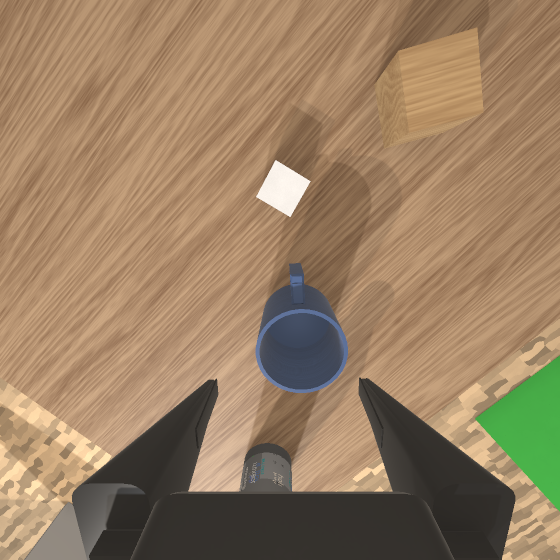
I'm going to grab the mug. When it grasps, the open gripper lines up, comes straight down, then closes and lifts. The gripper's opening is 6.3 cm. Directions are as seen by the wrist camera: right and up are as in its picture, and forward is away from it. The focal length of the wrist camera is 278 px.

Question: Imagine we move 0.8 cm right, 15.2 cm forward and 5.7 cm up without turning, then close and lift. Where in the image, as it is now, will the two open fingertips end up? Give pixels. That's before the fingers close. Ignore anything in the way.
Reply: (259, 270) and (322, 269)

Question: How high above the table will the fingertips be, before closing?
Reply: 3.4 cm

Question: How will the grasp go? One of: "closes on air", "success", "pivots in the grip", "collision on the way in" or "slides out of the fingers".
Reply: success

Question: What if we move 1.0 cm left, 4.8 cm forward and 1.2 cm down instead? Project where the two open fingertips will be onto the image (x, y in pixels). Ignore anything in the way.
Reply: (219, 376) and (321, 375)

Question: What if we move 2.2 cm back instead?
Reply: (204, 408) and (375, 407)

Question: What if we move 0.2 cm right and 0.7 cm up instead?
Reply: (222, 371) and (363, 370)

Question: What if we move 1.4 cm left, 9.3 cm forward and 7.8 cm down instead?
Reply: (226, 441) and (306, 440)
